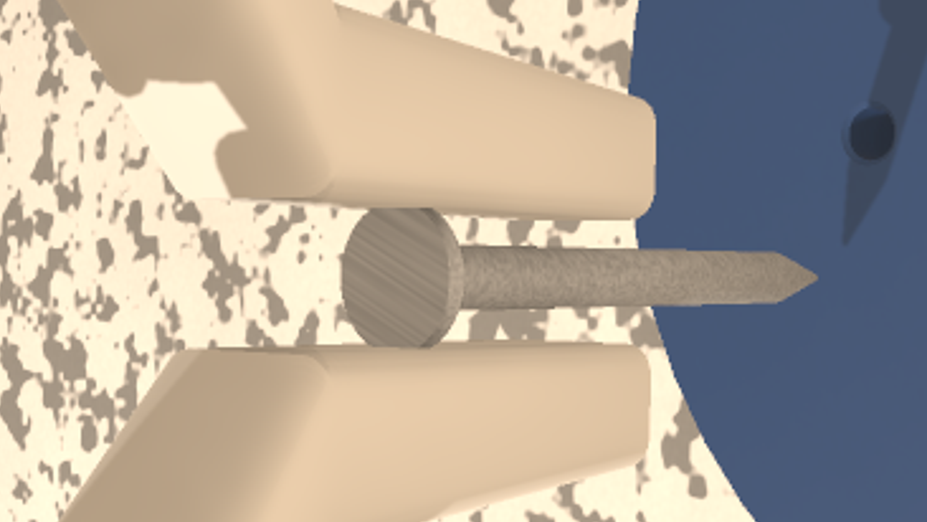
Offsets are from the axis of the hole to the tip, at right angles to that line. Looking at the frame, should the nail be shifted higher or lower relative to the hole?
Higher
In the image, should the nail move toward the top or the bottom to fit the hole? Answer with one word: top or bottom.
top
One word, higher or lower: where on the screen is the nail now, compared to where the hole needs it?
lower
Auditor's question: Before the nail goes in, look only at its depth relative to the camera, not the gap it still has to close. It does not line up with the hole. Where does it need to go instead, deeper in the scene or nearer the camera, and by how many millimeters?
Nearer the camera, 1.7 mm
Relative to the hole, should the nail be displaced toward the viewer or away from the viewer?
Toward the viewer
